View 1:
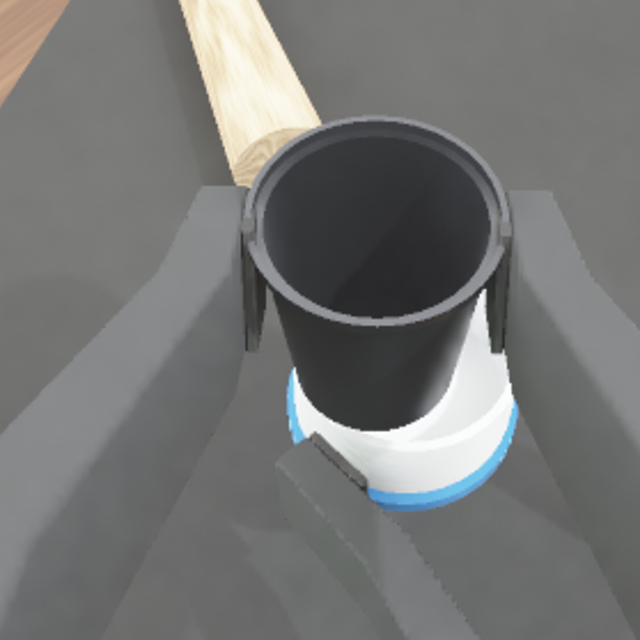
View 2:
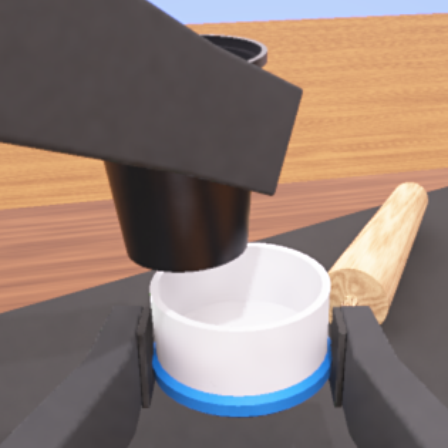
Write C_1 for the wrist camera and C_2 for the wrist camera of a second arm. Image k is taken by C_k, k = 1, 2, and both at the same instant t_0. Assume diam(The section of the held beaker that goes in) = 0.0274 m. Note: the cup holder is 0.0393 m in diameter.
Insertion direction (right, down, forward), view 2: [0.01, 0.83, 0.55]
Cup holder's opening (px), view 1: (408, 346)
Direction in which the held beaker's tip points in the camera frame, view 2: [0.03, 0.84, 0.54]
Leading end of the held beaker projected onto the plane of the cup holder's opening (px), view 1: (372, 393)
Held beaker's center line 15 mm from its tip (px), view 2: (181, 181)
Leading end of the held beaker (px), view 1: (375, 360)
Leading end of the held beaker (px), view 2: (187, 244)
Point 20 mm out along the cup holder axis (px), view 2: (237, 203)
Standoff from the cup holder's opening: 11.6 mm
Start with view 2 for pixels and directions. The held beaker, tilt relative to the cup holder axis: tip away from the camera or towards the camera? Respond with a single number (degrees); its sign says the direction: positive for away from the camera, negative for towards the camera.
-1.0
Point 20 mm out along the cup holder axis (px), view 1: (414, 285)
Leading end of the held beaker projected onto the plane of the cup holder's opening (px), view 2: (190, 289)
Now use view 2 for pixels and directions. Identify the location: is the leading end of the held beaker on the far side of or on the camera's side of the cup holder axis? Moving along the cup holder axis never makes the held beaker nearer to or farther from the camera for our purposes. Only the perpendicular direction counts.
Camera's side
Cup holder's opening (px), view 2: (240, 282)
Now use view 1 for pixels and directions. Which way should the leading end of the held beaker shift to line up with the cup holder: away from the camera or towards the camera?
Away
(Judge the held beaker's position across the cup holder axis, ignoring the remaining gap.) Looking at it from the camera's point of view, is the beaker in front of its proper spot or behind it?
front
